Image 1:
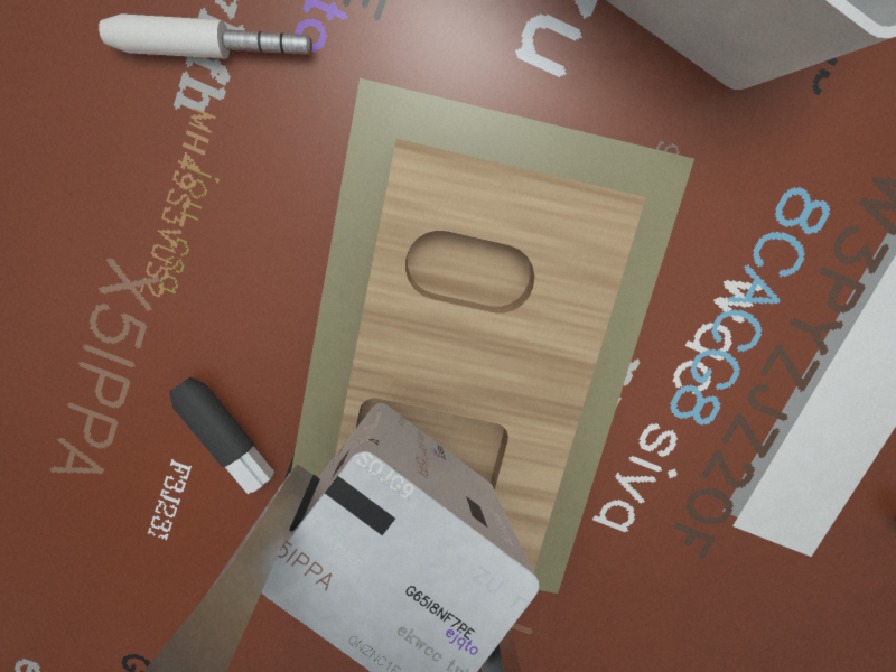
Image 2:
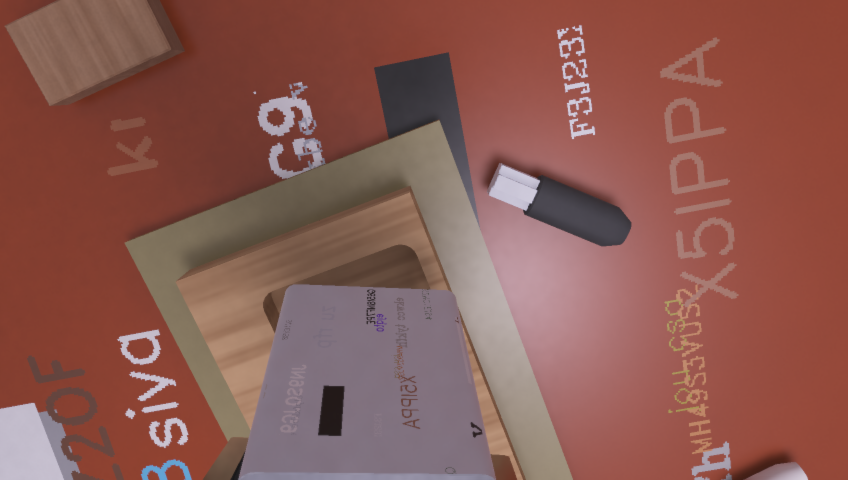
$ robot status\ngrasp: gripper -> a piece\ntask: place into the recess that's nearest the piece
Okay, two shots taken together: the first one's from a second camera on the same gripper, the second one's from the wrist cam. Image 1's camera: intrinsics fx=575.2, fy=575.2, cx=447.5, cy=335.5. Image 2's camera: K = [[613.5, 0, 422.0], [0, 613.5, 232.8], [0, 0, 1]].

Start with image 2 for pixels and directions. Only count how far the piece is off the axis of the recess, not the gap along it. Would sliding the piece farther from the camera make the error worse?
No

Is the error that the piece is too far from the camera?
No

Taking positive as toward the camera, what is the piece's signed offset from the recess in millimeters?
+4.4 mm

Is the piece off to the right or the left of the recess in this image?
The right

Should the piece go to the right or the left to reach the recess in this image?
The left

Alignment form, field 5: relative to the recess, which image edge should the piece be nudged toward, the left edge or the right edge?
Left edge

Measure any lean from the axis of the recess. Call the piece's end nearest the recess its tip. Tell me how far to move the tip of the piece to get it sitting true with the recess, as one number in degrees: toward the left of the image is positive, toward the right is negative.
-6°

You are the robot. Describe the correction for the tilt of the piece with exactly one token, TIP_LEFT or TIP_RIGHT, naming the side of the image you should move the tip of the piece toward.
TIP_RIGHT

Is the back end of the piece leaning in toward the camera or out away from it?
away

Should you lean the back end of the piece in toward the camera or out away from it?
toward

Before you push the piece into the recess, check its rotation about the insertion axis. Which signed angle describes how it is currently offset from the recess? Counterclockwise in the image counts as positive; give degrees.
-26°
